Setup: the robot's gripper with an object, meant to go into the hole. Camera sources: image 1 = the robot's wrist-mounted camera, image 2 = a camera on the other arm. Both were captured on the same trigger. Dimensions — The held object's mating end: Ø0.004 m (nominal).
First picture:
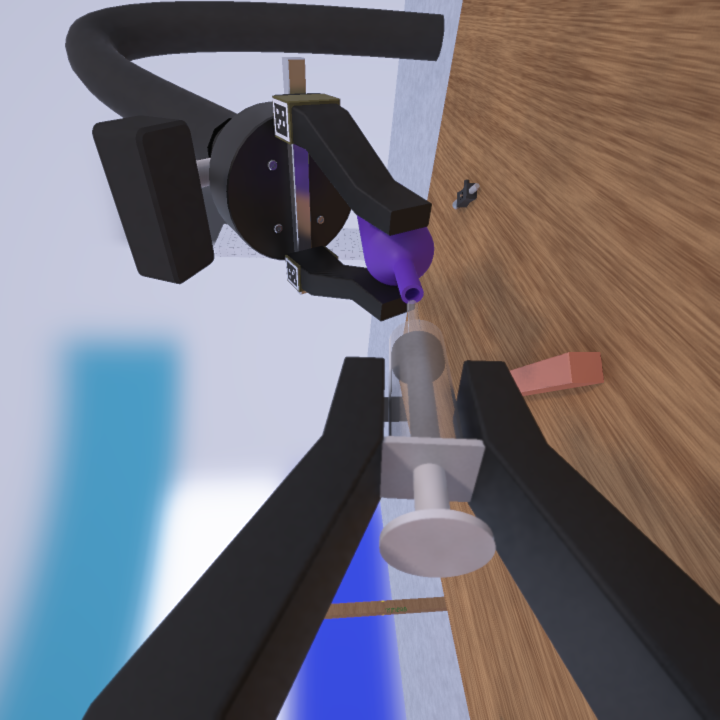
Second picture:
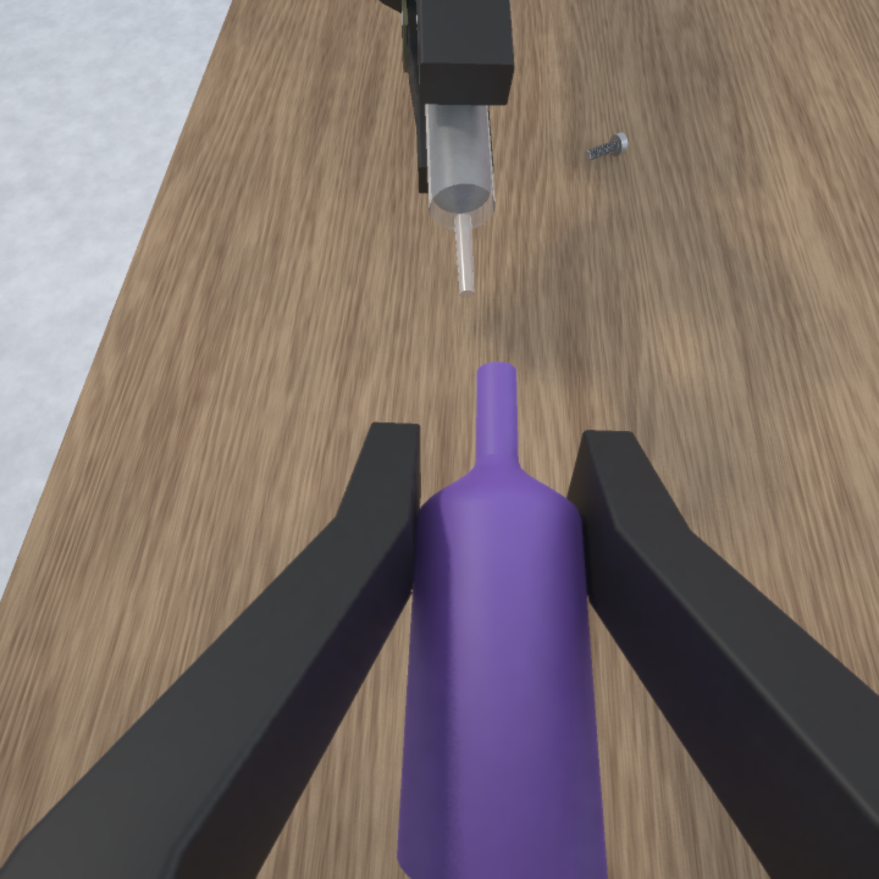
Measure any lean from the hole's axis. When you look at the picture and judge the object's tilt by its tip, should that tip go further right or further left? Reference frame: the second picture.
The tip should go further left.

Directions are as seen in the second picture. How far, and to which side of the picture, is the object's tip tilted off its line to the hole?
4° to the right

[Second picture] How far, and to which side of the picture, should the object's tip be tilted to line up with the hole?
4° to the left

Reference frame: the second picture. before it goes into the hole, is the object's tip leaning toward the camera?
no

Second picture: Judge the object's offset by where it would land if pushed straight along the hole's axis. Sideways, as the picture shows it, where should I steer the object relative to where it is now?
Further right

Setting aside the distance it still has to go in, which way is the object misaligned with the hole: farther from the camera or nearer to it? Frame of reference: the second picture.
Nearer

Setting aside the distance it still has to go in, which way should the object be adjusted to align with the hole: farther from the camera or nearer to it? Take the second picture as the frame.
Farther
